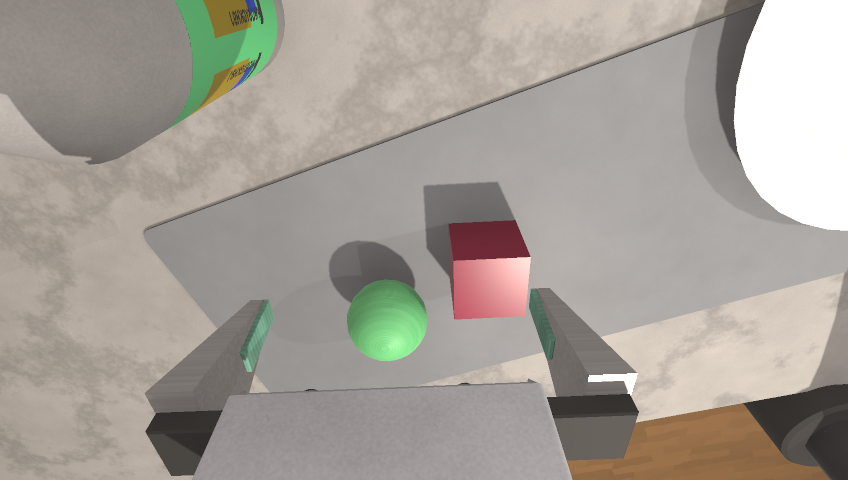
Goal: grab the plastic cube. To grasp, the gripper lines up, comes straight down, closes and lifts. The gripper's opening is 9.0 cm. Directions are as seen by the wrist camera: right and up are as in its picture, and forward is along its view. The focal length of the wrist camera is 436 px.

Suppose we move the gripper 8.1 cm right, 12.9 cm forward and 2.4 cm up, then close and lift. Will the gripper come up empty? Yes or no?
Yes

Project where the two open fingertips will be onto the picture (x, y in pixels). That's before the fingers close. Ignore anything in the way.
(467, 240) and (606, 234)

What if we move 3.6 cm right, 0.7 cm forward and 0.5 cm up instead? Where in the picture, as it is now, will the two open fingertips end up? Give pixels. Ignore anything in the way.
(377, 291) and (623, 281)

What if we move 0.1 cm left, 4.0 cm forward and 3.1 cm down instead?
(302, 364) and (505, 355)

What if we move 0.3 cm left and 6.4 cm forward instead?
(310, 287) and (491, 280)

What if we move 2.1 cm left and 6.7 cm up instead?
(211, 116) and (468, 104)

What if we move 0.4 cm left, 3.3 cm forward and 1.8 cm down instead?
(289, 337) and (501, 328)

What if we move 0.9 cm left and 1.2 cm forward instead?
(259, 303) and (498, 293)

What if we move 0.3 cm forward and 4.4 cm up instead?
(275, 184) and (527, 173)

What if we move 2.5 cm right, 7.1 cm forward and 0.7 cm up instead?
(368, 273) and (544, 266)
